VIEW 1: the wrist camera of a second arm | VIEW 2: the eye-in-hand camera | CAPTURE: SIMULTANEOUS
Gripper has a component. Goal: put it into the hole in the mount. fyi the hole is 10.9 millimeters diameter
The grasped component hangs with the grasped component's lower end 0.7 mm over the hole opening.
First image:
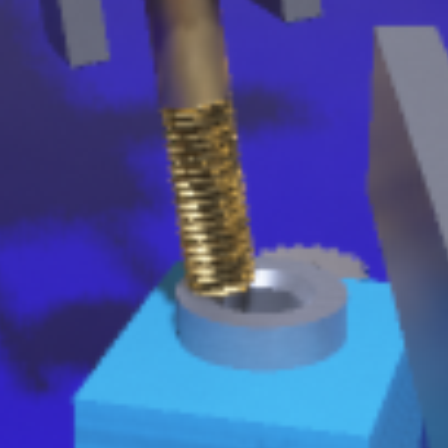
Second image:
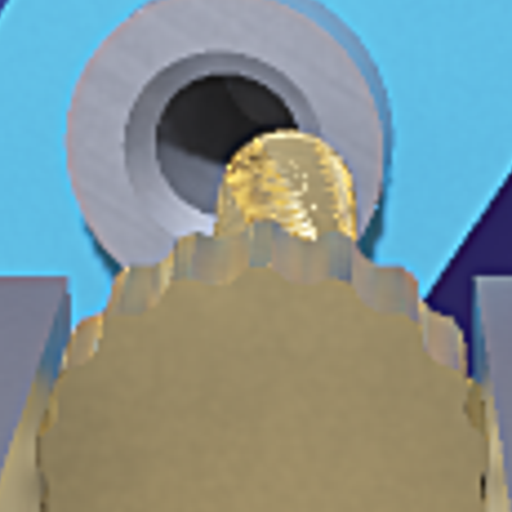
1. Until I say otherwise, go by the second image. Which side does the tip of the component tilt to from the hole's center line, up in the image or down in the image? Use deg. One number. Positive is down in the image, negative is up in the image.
-2
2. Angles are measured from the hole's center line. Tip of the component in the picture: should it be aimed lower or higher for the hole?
lower
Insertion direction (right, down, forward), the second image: [0.12, -0.34, 0.93]
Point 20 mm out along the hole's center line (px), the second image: (171, 221)
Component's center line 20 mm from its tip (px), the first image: (202, 147)
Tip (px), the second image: (288, 195)
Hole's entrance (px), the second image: (223, 152)
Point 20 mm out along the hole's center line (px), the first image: (262, 154)
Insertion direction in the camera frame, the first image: [0.01, 0.94, 0.34]
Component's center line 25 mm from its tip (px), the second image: (278, 307)
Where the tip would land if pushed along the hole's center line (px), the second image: (289, 193)
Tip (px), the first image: (221, 282)
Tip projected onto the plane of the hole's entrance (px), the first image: (221, 287)
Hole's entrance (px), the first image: (262, 290)
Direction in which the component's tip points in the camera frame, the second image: [0.00, -0.38, 0.92]
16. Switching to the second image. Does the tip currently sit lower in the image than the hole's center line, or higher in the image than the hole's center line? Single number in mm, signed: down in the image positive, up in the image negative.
2.9
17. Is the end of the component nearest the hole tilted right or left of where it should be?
left
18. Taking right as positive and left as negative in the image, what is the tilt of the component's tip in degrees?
-7°
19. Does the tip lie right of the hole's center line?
Yes
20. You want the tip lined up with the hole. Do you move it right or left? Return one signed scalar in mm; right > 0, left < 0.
-4.8
